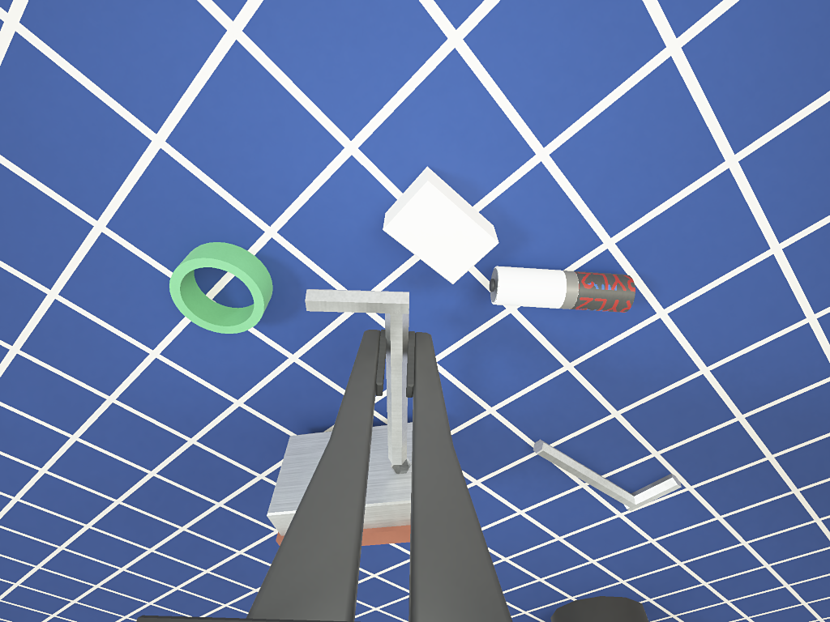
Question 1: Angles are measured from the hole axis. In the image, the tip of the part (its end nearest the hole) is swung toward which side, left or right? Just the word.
left
